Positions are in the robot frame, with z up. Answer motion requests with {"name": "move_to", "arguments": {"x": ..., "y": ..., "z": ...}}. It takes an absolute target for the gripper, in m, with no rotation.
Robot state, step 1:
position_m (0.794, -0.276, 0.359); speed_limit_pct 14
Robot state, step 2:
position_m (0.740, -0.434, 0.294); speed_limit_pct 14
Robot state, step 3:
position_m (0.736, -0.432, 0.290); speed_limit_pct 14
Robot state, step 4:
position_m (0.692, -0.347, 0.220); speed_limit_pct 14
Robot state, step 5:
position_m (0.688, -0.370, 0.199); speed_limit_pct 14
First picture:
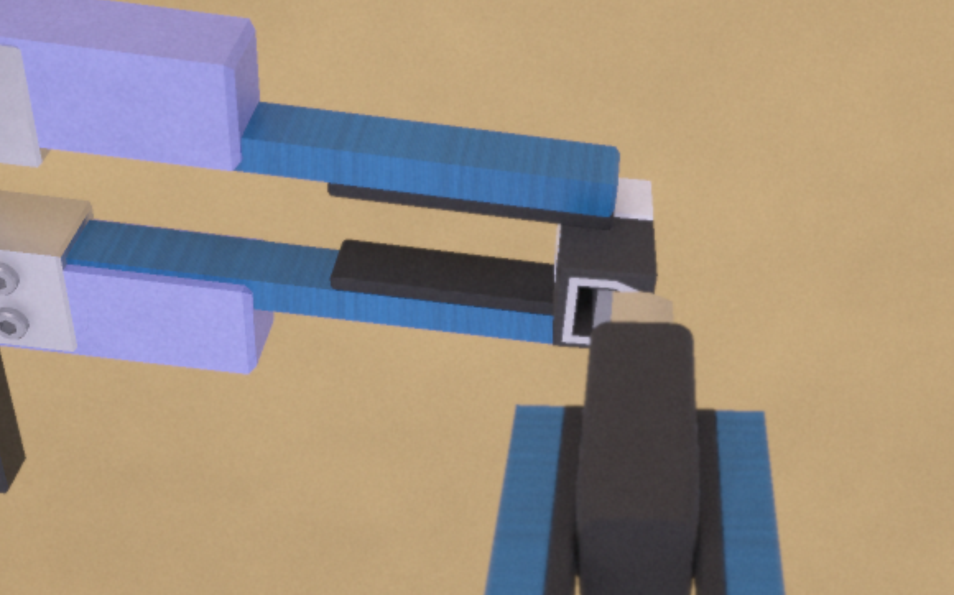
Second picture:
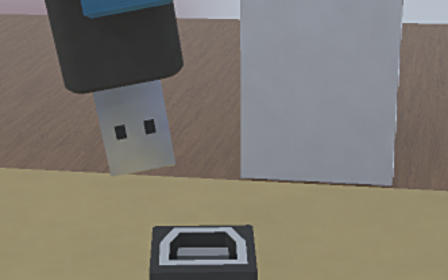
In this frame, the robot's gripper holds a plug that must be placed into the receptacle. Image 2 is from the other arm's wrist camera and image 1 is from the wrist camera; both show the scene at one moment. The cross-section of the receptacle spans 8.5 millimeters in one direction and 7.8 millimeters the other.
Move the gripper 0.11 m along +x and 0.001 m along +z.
{"name": "move_to", "arguments": {"x": 0.798, "y": -0.370, "z": 0.200}}
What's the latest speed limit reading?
14%
